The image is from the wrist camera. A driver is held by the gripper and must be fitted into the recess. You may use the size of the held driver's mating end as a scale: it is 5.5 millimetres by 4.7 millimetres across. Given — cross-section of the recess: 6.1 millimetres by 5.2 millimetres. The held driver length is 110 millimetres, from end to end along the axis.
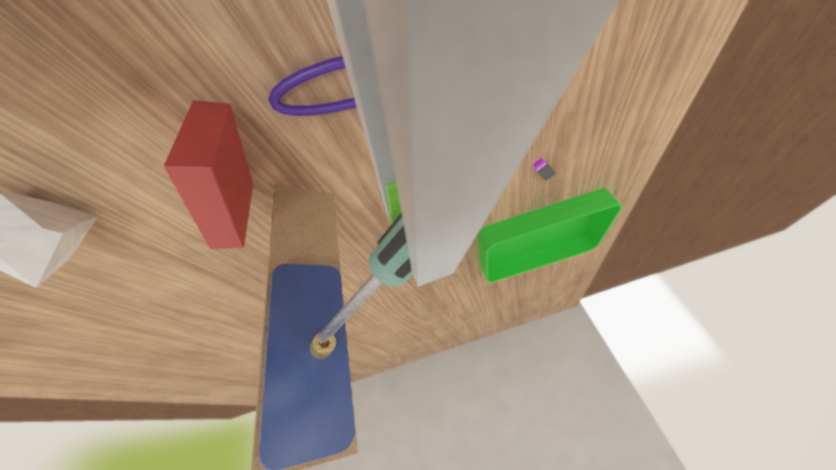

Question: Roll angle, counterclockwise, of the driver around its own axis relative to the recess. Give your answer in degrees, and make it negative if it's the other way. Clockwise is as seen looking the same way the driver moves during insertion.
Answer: 13
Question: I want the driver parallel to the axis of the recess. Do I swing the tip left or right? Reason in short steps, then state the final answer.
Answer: Tip at (321, 338)
50 mm back along its center line: (368, 289)
If it were straight, that would be at (350, 290)
The difference has a component of 15.0 px right
At about 2.5 px/mm, that's 15.0 / 2.5 = 6.0 mm
Its rear end leans asin(6.0 / 50) = 7° that way, so its tip points left
=> Right
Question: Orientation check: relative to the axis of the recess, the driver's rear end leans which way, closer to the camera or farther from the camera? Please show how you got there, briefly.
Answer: Tip at (321, 338)
50 mm back along its center line: (368, 289)
If it were straight, that would be at (350, 290)
The difference has a component of 10.7 px farther from the camera
At about 2.13 px/mm, that's 10.7 / 2.13 = 5.0 mm
Its rear end leans asin(5.0 / 50) = 6° that way, so its tip points closer to the camera
=> Farther
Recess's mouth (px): (324, 342)
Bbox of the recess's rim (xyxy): [318, 336, 330, 347]
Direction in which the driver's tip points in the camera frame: [-0.57, 0.61, 0.55]
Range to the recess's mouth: 16.0 cm
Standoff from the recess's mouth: 0.5 mm
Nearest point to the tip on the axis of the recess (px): (324, 341)
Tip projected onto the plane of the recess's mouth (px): (321, 339)
